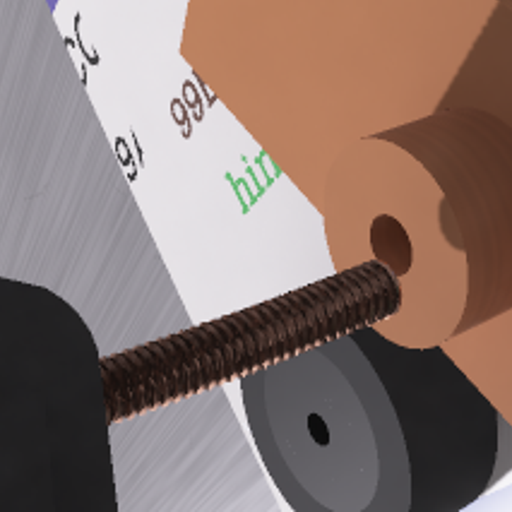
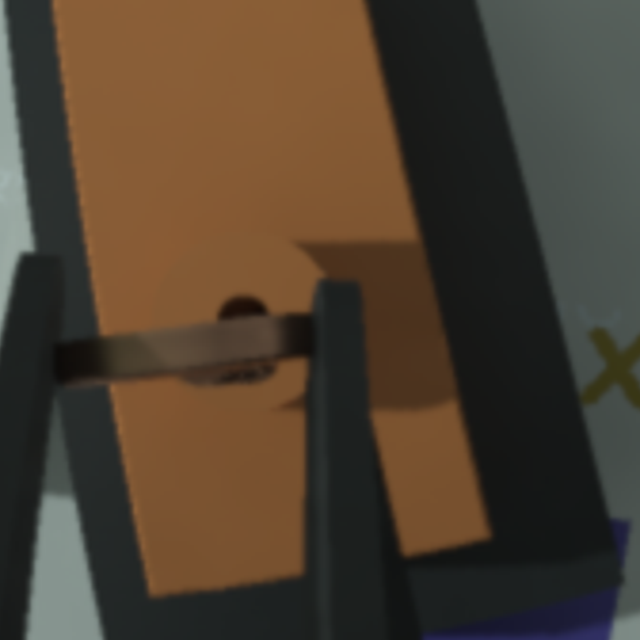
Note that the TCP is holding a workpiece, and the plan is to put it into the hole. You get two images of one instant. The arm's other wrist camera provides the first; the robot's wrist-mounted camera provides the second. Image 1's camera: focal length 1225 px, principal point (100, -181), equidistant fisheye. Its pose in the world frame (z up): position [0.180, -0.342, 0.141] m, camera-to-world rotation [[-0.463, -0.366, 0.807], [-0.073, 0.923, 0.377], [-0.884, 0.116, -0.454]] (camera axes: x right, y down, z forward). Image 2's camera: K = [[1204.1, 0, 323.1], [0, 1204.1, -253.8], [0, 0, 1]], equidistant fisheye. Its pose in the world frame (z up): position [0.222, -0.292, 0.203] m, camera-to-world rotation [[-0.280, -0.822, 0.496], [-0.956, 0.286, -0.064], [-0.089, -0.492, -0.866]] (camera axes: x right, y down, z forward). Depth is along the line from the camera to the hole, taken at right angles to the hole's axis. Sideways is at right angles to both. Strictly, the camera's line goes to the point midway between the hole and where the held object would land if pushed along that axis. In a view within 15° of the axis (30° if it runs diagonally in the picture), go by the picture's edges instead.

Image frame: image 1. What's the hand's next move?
Move the workpiece 3.0 mm up in the image and 3.0 mm away from the camera. Then slide it straight in.

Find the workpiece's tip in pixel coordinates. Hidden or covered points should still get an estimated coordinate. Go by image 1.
(383, 286)

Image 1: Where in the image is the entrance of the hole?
(390, 245)

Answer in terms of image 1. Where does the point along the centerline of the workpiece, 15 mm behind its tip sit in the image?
(224, 349)

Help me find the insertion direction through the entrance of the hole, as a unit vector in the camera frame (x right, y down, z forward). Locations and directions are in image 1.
[0.88, -0.12, 0.45]

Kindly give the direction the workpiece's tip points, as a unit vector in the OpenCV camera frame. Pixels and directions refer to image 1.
[0.88, -0.12, 0.45]

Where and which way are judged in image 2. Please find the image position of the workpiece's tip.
(254, 358)

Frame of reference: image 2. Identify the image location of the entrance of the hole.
(243, 321)

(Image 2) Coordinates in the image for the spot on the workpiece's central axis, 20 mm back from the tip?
(218, 355)

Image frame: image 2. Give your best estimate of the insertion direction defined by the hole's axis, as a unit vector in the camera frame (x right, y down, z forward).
[0.09, 0.49, 0.87]

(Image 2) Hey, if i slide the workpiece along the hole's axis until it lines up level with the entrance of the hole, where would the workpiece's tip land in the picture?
(260, 359)

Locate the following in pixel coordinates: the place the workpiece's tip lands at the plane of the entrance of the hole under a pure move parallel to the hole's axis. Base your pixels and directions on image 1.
(423, 269)
